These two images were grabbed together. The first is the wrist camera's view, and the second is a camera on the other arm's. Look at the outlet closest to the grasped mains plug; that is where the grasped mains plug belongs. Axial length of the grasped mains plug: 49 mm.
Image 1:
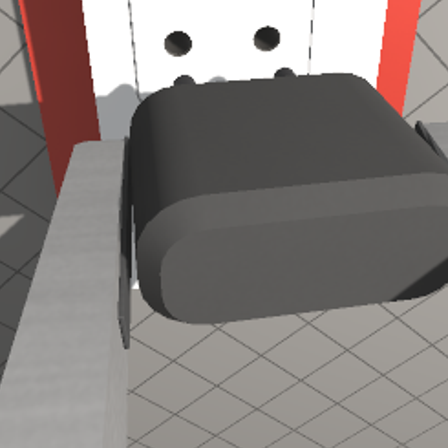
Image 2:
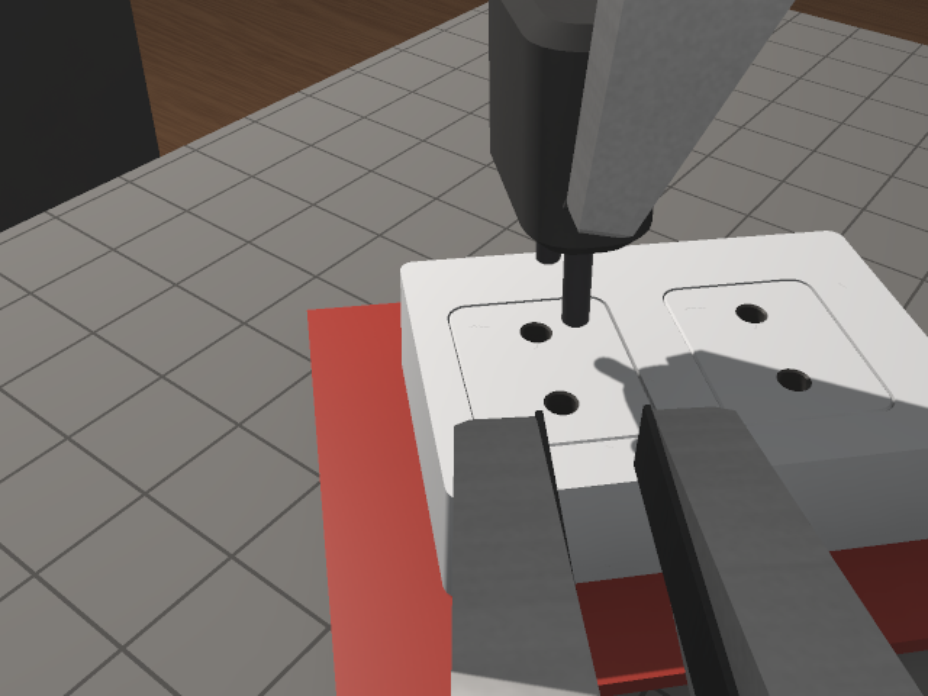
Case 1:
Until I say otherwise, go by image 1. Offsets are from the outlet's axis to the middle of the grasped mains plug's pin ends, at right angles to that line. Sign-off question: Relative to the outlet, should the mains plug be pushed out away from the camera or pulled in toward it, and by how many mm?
In toward the camera, 0.9 mm

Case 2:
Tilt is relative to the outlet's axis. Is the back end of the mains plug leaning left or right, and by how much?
Right, 4.2°

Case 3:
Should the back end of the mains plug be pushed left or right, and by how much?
Left, 4.2°

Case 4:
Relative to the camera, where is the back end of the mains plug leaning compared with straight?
Toward the camera

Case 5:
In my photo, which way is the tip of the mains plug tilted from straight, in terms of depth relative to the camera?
Away from the camera
